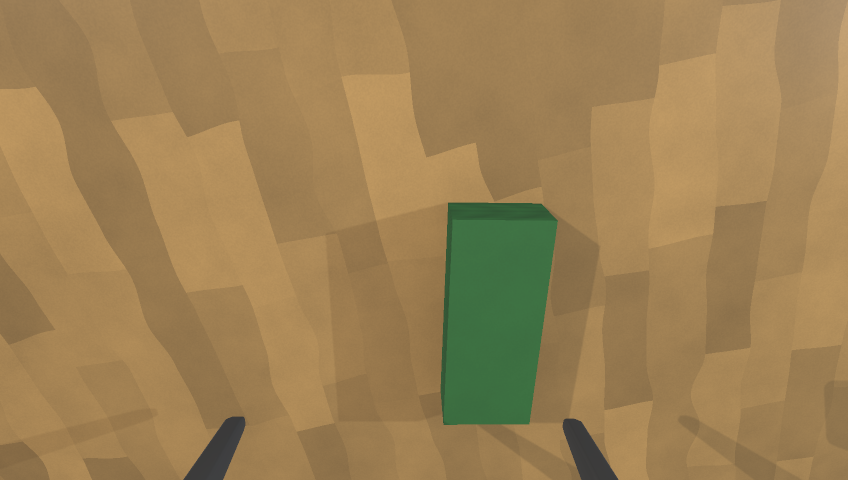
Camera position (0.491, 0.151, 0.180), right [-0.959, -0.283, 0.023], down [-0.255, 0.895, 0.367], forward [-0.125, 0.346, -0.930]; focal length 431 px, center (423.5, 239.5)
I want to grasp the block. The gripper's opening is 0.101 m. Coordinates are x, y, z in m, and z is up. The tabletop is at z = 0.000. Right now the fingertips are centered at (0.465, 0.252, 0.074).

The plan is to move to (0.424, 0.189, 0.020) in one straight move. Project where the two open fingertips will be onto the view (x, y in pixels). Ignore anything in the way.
(424, 216) and (678, 222)

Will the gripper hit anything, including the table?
No.

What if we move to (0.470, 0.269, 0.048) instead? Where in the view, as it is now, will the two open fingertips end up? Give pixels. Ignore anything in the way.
(249, 401) and (512, 403)

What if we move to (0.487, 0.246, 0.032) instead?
(229, 318) and (484, 321)

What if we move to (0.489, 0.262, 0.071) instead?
(170, 422) and (482, 424)
